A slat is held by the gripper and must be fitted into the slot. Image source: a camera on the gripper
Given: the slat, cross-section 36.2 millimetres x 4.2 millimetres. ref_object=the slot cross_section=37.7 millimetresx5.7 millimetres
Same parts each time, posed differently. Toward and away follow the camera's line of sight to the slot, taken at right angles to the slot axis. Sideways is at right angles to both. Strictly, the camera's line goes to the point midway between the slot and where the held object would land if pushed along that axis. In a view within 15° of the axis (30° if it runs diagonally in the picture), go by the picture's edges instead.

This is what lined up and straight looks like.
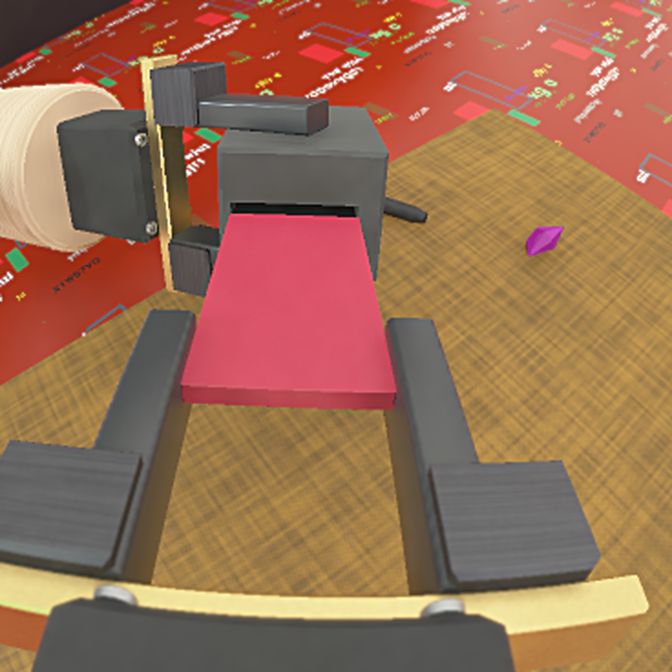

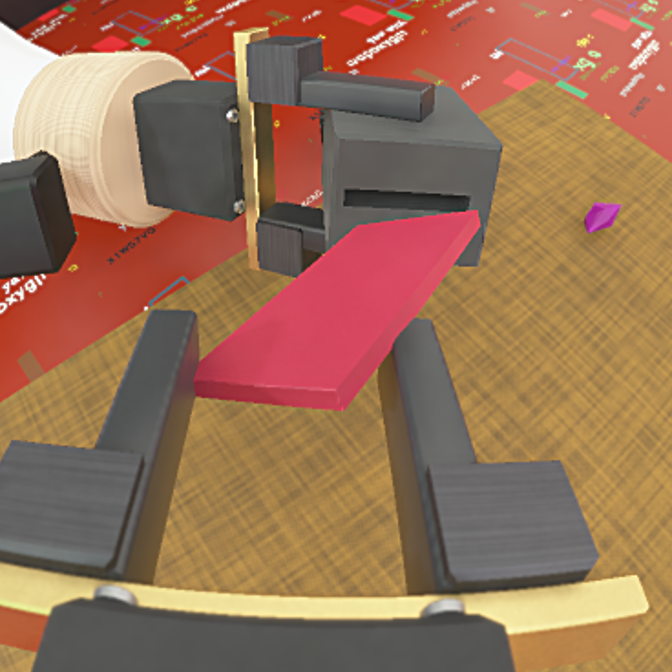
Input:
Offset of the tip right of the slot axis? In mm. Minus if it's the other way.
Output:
0.0
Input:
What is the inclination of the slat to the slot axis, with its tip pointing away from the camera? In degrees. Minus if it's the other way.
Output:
14.3
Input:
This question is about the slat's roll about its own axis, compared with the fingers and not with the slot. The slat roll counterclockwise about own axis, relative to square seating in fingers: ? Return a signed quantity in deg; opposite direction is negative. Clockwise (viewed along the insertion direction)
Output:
24.6
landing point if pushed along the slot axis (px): (408, 201)
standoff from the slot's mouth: 14.9 mm

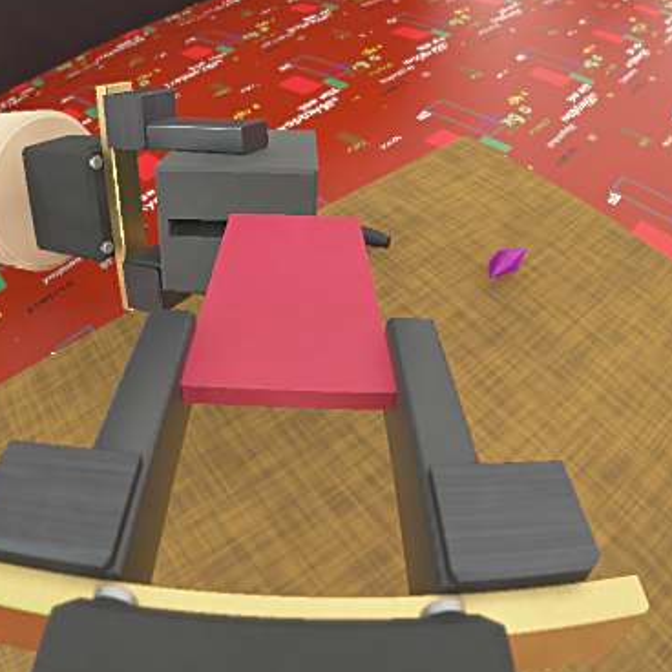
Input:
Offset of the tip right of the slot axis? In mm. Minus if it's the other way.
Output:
18.2
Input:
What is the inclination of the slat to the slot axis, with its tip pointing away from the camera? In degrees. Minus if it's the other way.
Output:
-3.5
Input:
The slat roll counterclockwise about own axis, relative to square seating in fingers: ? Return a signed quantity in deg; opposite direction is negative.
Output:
0.0
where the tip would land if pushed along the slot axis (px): (294, 210)
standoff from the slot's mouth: 10.2 mm

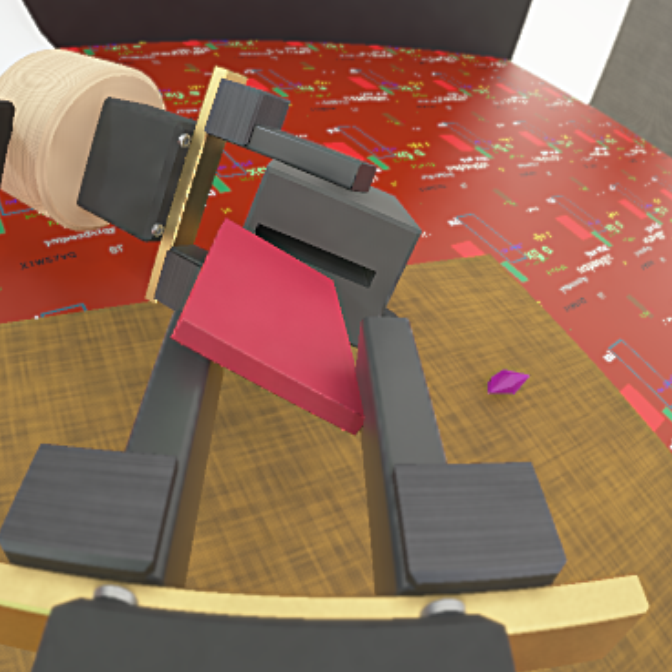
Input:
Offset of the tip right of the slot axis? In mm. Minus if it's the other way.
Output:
-10.9
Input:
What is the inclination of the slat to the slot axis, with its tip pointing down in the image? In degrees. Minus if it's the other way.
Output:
-1.0
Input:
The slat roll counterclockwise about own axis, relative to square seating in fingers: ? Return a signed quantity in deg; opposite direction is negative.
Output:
-29.8
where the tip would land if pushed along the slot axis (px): (277, 253)
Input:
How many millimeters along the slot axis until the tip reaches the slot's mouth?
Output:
Unclear from nearly end-on: about 0 to 8 mm. A look from the side would help.

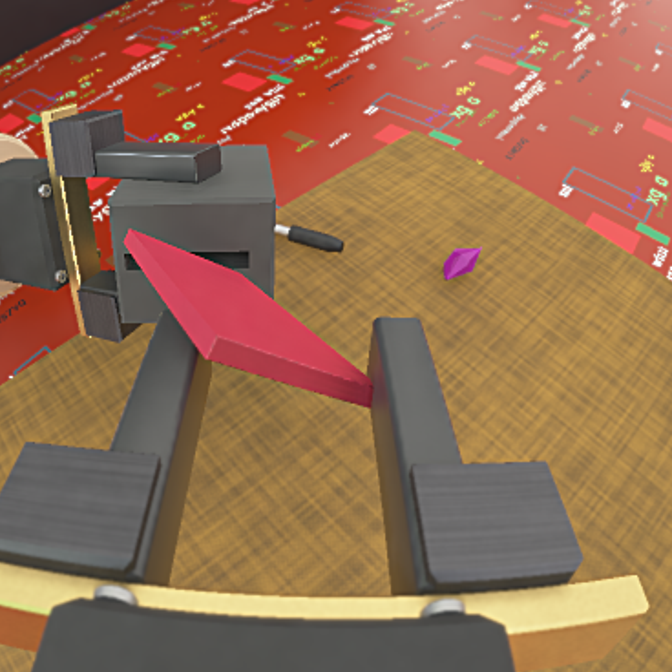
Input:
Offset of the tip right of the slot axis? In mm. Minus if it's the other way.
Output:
-1.0
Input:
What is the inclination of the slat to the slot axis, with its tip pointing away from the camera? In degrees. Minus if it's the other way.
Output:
12.6
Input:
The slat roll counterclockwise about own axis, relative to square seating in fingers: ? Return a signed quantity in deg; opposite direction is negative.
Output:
-26.9
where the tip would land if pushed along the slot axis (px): (185, 247)
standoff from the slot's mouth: 7.5 mm

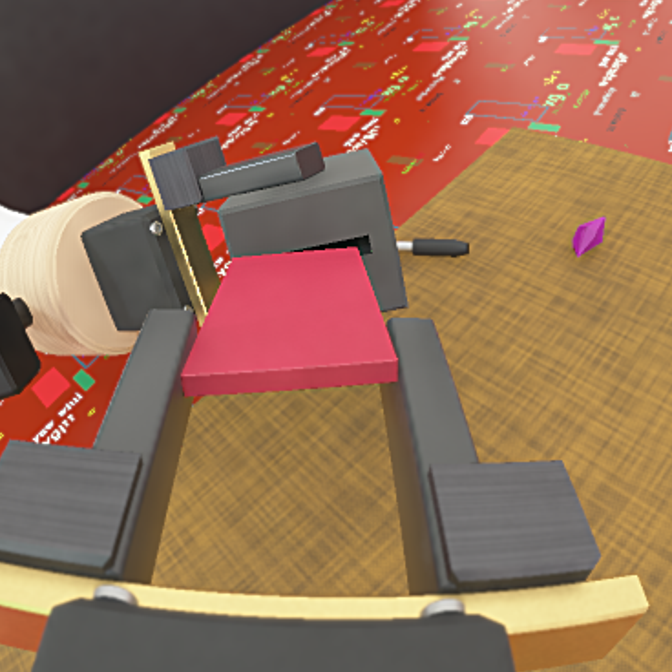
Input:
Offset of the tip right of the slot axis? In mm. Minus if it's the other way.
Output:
-3.3
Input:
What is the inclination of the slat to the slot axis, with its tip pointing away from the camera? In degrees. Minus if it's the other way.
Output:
2.5
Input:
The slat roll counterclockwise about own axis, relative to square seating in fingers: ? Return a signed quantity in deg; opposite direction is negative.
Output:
7.2
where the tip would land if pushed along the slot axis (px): (295, 258)
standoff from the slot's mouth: 1.0 mm

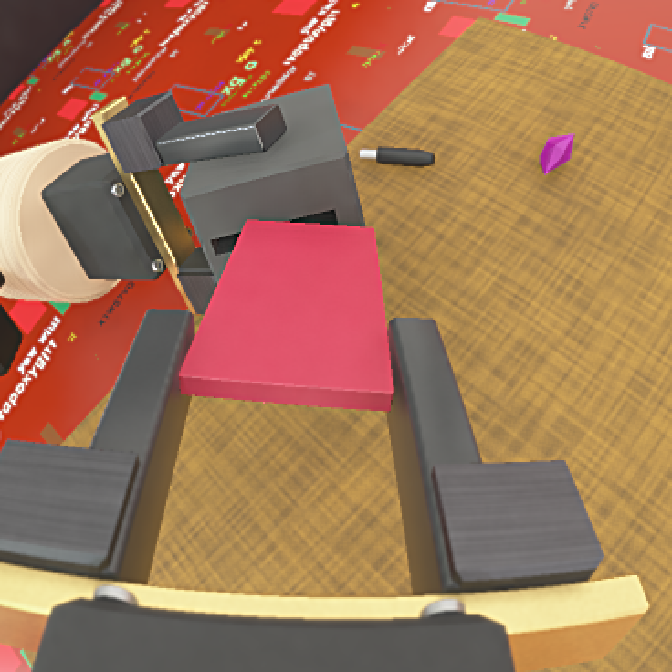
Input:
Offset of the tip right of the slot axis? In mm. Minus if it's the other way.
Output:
10.4
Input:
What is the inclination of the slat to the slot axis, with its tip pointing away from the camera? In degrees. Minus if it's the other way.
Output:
9.6
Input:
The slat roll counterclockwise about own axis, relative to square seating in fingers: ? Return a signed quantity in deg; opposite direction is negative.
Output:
-0.3
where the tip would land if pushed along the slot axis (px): (309, 224)
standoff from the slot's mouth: 3.4 mm

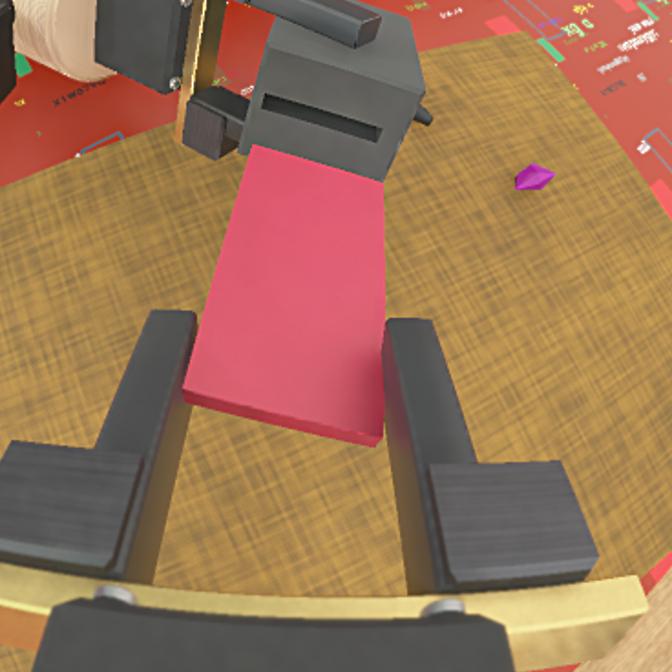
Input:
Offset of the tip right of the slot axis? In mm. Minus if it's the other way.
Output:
0.2
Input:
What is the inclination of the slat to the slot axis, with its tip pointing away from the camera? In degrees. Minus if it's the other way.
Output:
0.0
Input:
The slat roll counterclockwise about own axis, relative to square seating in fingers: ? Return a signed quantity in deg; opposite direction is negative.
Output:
-14.3
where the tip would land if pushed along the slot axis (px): (322, 117)
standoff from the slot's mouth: 28.6 mm
